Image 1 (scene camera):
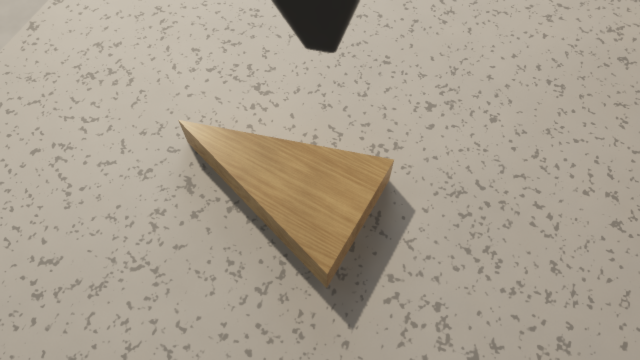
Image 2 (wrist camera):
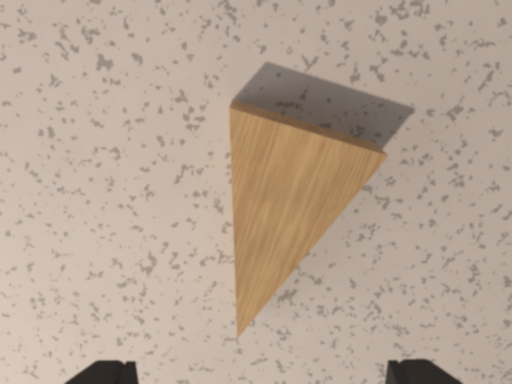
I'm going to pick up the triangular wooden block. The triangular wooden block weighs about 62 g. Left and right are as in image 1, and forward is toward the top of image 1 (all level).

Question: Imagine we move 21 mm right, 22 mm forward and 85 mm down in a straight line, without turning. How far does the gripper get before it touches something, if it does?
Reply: All the way
